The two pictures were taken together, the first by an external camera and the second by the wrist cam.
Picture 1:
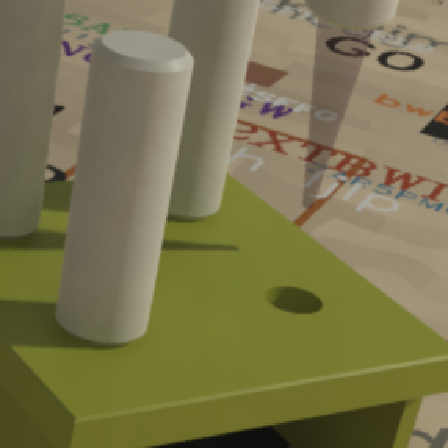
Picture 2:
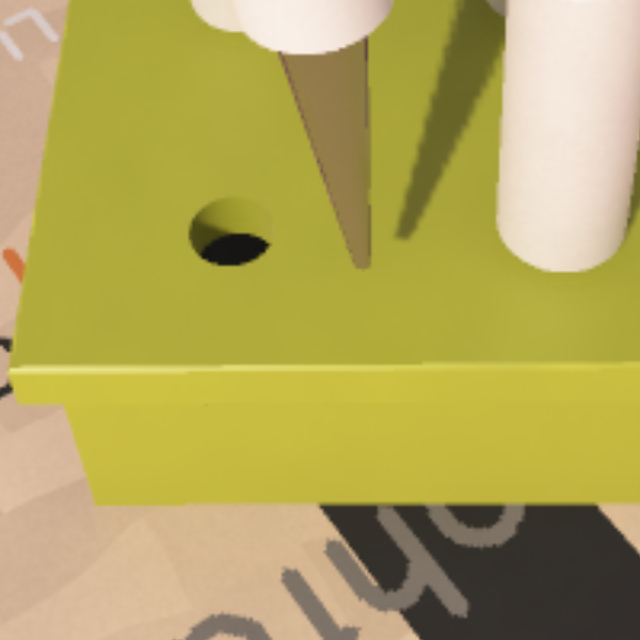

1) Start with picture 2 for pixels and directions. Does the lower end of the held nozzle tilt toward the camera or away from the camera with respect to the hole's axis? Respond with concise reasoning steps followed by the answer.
Lower end at (362, 262)
20 mm back along its center line: (333, 101)
If it were straight, that would be at (354, 117)
The difference has a component of 20.1 px away from the camera
At about 9.36 px/mm, that's 20.1 / 9.36 = 2.1 mm
Its top leans asin(2.1 / 20) = 6° that way, so its lower end points toward the camera
Final answer: toward
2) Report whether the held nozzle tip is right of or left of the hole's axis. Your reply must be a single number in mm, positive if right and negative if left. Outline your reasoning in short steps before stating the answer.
Lower end at (362, 262), hole at (231, 230)
Gap along the axis ≈ 7.6 mm
Pushed straight in, it lands at (364, 311)
Its miss has a component of 123.9 px right
Scale that way ≈ 10.53 px/mm
Offset = 123.9 / 10.53 = 11.8 mm
Final answer: 11.8
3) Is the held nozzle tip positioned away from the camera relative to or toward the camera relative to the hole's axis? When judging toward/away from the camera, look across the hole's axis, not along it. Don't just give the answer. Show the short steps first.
Picture 2: lower end at (362, 262), hole at (231, 230)
Picture 1: lower end at (307, 205), hole at (293, 299)
Let g be the gap along the axis, d the offset away from picture 2's camera, and s the offset to the right in picture 2
s ≈ 11.8 mm
In picture 2 it looks -4.6 mm out along the axis: 0.6 g + 0.8 d - 0.05 s = -4.6
In picture 1 it looks 13.8 mm out along the axis: 0.9 g - 0.31 d + 0.29 s = 13.8
Solving: g = 7.8 mm, d = -10.9 mm
Final answer: toward
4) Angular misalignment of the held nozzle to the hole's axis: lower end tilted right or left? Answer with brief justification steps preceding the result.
Lower end at (362, 262)
20 mm back along its center line: (333, 101)
If it were straight, that would be at (354, 117)
The difference has a component of 19.0 px left
At about 12.36 px/mm, that's 19.0 / 12.36 = 1.5 mm
Its top leans asin(1.5 / 20) = 4° that way, so its lower end points right
Final answer: right
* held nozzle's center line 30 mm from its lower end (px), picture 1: (348, 10)
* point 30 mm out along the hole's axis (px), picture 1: (341, 95)
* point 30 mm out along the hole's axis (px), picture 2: (199, 16)
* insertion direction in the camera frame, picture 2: [0.06, 0.66, 0.75]
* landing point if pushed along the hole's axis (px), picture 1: (296, 253)
